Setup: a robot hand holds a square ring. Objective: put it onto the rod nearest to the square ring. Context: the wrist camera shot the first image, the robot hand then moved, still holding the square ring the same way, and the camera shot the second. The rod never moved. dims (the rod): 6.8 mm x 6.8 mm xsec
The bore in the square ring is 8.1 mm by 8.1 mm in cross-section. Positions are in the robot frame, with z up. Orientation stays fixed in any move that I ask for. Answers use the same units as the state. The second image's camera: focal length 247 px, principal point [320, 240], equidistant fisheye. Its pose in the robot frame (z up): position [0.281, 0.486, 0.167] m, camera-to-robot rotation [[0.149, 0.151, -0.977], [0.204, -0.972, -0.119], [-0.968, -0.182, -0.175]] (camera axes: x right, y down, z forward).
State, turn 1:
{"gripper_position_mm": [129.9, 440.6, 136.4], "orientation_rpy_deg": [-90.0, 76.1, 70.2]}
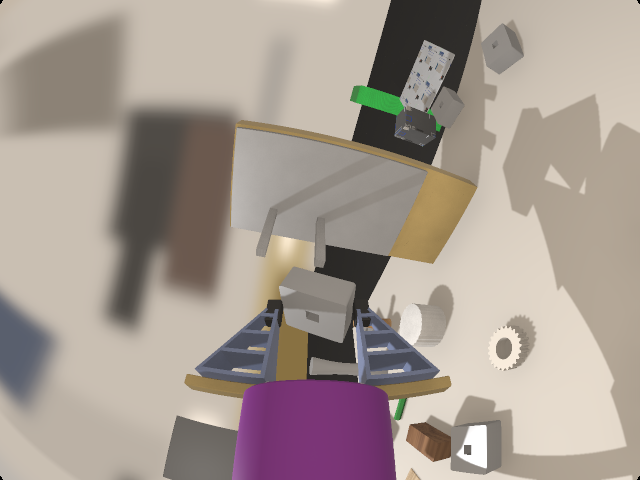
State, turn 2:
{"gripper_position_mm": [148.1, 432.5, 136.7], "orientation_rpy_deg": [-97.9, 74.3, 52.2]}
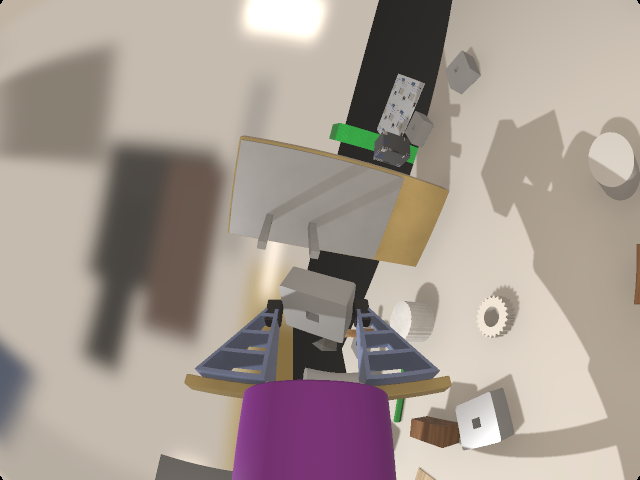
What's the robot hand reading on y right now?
432.5
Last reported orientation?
[-97.9, 74.3, 52.2]
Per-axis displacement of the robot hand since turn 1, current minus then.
[18.2, -8.1, 0.3]
